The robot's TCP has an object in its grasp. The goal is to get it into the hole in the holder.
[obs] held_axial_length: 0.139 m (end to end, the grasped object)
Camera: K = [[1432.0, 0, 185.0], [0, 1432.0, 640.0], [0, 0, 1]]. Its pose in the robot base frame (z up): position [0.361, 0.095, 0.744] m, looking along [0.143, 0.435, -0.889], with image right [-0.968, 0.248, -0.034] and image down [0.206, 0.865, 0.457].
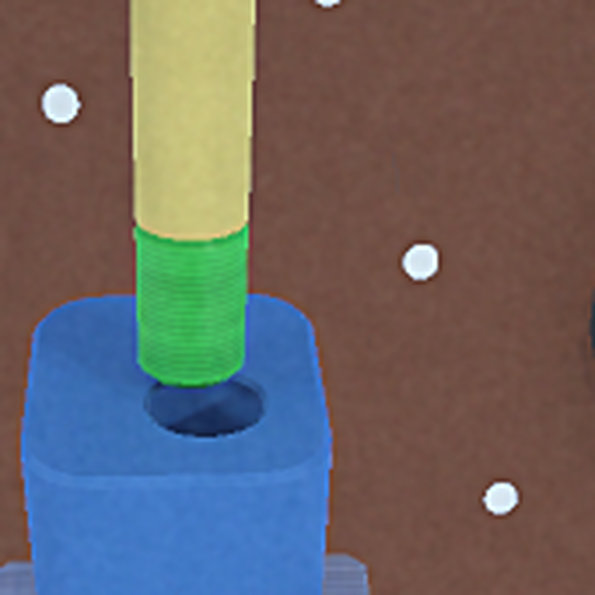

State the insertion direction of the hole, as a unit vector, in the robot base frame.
[0.24, 0.94, -0.25]
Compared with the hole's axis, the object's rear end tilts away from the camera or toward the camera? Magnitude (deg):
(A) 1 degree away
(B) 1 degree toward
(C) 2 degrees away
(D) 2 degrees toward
C
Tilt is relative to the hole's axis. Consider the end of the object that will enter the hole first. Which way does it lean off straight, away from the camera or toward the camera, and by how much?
Toward the camera, 2°
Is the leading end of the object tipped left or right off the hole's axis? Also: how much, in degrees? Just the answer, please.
left, 1 degree
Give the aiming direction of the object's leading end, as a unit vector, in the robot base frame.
[0.25, 0.94, -0.22]
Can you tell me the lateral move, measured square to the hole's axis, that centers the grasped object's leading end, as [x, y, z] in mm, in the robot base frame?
[-1.2, 0.9, 2.2]
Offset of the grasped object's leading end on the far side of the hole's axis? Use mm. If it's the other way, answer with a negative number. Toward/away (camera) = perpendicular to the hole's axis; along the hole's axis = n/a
+2
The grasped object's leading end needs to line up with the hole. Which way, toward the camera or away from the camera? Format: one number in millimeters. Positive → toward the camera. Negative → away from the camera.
+2
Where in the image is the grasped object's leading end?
(191, 368)
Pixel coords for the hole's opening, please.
(205, 402)
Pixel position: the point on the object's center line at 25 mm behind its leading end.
(192, 78)
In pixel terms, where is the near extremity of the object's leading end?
(191, 388)
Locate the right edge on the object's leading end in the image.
(232, 368)
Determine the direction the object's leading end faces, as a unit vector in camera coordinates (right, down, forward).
[0.00, 0.77, 0.64]
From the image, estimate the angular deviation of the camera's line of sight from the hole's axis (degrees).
58 degrees
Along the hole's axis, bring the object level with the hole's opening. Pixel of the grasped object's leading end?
(191, 388)
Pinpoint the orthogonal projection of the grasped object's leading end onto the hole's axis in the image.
(205, 381)
